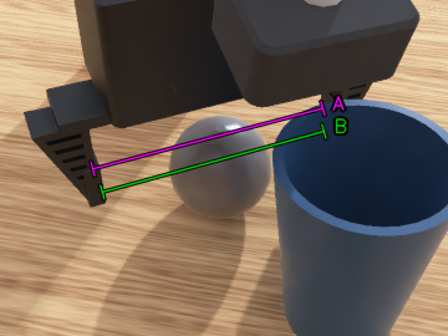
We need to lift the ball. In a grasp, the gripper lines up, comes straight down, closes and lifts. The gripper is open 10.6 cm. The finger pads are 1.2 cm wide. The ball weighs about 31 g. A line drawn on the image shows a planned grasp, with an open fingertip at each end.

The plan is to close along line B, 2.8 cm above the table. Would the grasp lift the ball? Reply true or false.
true
